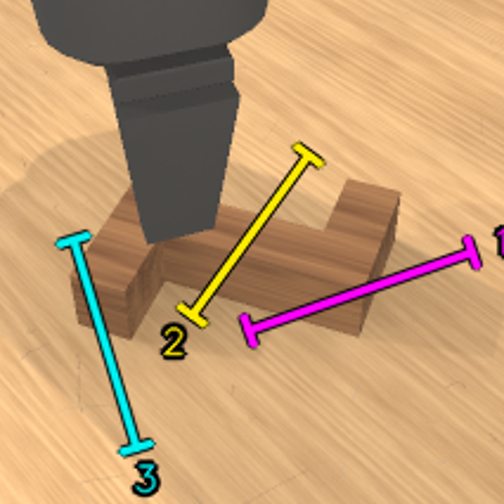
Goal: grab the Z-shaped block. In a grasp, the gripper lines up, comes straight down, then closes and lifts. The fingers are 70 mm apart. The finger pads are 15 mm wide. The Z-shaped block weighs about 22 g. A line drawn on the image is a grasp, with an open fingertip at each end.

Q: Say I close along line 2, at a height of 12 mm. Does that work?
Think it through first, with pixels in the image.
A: Open fingertips: (192, 315) and (308, 155)
Way in: clear.
The fingers overlap it by 8 mm from their tips.
Width at the pads: 16 mm
Once gripped, the pads press on it head-on.
Weight: about 22 g
Center of mass: (242, 256), 1 mm horizontally from the middle of where it's gripped
The pads can hold that.
Answer: Yes.
